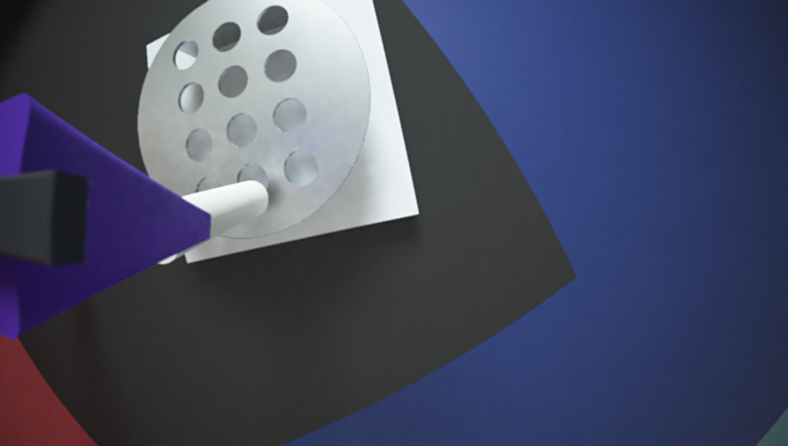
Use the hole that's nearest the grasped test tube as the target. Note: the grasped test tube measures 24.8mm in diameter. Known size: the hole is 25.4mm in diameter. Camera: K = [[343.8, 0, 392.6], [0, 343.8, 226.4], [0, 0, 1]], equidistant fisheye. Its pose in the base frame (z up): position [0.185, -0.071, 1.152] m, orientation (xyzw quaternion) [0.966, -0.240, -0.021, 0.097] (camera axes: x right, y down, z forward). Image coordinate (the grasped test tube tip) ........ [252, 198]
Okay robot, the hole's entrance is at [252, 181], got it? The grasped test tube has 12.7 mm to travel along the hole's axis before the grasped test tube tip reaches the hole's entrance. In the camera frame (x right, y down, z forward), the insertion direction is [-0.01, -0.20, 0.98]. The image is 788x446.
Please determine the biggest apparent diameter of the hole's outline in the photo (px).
35
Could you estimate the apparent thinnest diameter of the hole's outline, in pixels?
31
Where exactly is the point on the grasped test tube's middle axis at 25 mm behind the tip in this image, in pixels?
[237, 204]
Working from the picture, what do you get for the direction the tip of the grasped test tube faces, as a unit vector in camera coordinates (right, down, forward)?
[-0.01, -0.21, 0.98]
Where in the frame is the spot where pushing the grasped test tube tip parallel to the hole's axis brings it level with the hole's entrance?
[259, 196]
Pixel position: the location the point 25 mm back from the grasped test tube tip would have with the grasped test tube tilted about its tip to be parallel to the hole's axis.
[237, 203]
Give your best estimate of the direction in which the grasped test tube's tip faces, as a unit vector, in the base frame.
[0.01, 0.01, -1.00]
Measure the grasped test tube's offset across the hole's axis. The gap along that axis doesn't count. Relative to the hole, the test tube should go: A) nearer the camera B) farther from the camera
B
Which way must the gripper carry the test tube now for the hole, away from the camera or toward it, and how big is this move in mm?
Away from the camera, 2.6 mm.
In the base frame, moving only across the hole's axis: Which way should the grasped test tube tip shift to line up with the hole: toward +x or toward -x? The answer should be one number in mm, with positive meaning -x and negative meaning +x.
-1.0
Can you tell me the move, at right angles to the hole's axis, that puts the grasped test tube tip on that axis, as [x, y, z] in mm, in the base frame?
[1.0, 12.4, 0.0]
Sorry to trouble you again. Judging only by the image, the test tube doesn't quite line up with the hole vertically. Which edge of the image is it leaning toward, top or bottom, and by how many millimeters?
Bottom, 12.2 mm
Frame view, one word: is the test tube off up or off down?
down
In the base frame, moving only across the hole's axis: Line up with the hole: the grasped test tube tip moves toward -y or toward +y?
+y
